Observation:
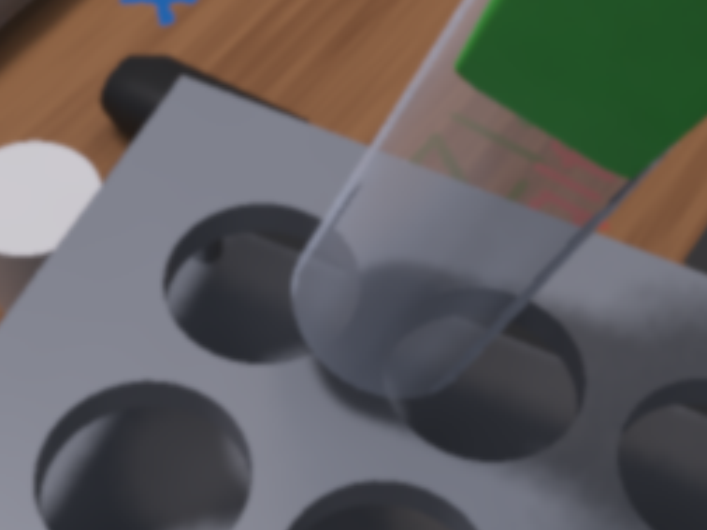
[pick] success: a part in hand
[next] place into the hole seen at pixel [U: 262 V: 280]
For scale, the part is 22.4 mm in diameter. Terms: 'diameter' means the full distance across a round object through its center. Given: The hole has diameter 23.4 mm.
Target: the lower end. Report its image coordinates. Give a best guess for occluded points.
(383, 311)
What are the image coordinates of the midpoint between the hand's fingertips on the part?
(594, 18)
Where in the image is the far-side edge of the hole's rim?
(269, 203)
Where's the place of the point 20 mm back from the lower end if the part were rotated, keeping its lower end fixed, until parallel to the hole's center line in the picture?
(396, 202)
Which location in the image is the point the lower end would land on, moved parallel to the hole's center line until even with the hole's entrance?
(380, 332)
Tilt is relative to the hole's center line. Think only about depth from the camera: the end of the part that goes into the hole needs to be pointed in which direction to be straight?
Toward the camera
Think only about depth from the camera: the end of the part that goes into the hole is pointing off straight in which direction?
Away from the camera
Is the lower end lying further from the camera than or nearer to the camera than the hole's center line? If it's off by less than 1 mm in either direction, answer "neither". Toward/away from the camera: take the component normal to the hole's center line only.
Nearer
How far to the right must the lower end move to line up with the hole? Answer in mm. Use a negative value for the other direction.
-14
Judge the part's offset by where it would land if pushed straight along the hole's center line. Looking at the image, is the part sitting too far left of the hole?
No
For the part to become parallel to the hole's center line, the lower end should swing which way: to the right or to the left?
Right
